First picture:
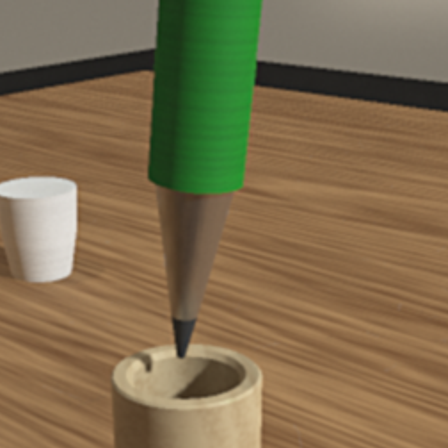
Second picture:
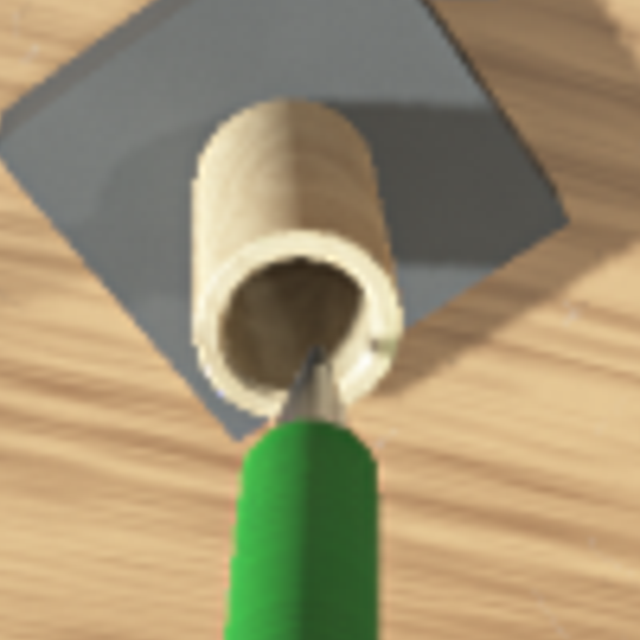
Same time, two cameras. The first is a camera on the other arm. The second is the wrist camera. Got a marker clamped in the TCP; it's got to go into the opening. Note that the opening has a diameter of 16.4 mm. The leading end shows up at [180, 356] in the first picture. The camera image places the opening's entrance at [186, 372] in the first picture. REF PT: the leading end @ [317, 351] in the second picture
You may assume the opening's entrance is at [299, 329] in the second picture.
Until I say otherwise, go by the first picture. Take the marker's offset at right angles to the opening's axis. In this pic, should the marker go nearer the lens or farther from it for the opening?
Nearer
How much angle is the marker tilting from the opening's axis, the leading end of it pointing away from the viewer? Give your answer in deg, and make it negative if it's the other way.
1
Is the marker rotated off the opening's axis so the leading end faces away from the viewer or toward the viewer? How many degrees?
Away, 1°
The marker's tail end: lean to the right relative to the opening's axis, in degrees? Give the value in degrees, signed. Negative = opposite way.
5
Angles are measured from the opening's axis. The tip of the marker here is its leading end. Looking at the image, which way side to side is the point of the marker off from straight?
Left
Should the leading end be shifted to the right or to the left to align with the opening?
Right
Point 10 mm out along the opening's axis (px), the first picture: [185, 310]
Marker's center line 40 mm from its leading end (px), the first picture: [203, 88]
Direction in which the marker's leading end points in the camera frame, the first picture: [-0.07, 0.89, 0.45]
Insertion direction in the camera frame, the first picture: [0.02, 0.90, 0.44]
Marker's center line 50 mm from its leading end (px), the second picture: [303, 613]
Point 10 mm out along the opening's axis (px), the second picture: [303, 369]
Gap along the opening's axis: 1.5 mm
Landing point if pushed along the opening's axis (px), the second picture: [316, 345]
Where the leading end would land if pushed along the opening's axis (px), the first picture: [181, 365]
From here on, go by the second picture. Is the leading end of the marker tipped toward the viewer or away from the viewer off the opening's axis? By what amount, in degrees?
Toward, 1°
